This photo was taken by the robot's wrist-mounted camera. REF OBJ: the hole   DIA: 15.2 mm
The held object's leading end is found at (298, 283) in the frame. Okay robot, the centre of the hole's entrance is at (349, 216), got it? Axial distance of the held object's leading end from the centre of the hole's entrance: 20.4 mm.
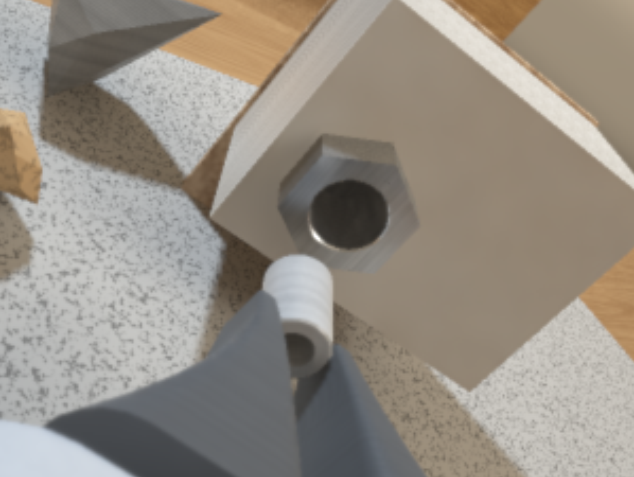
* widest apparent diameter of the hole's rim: 79 px
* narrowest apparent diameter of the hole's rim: 69 px
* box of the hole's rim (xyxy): [309, 181, 388, 250]
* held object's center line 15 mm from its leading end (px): (293, 342)
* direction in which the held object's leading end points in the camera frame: [0.04, -0.46, 0.89]
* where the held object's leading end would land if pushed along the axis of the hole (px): (301, 224)
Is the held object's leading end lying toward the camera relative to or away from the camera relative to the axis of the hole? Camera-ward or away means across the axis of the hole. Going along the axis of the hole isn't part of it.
away
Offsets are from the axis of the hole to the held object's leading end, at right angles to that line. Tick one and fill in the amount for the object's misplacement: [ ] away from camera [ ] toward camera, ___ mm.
Away from camera, 1.8 mm
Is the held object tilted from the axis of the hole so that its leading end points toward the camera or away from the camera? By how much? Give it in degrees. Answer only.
toward, 2.4°
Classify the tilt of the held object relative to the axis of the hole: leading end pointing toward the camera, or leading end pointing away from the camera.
toward
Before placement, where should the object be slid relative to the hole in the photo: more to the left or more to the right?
It should be slid more to the right.
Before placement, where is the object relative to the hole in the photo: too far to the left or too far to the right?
It's too far to the left.
